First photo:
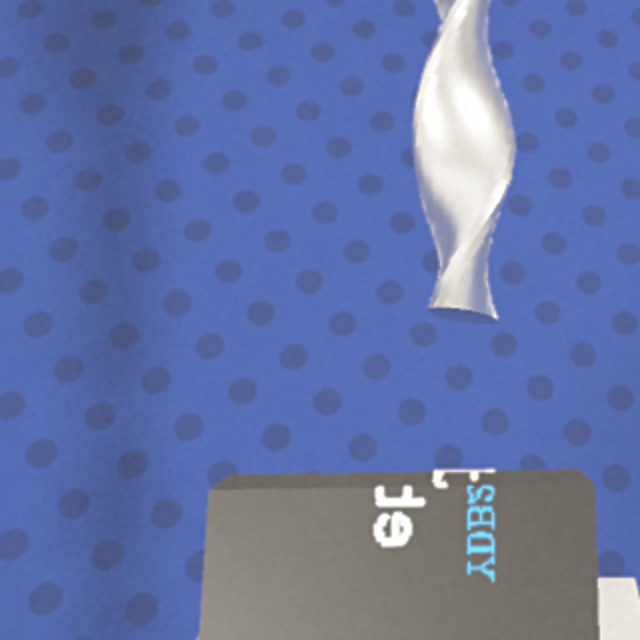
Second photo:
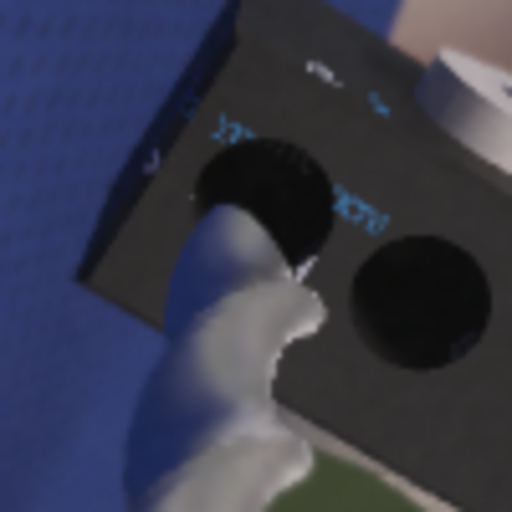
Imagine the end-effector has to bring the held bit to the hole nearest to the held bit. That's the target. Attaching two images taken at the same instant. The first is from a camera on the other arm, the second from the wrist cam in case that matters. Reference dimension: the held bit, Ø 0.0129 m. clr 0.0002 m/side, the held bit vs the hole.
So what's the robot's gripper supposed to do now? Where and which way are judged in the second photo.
It's lined up and straight, so push it straight in.
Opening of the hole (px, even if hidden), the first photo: (462, 482)
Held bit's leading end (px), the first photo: (463, 315)
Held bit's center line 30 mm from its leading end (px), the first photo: (464, 83)
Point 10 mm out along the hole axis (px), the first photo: (463, 395)
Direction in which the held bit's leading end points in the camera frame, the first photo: [0.01, 0.97, -0.24]
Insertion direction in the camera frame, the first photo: [0.01, 0.97, -0.24]
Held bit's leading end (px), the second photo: (252, 270)
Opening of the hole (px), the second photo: (263, 207)
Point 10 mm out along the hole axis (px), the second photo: (258, 238)
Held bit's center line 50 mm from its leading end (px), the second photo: (212, 495)
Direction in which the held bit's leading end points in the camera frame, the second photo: [-0.01, -0.31, 0.95]
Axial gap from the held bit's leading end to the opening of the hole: 19.5 mm
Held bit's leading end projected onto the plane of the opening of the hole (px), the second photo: (263, 207)
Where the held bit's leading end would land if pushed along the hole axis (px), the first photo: (462, 482)
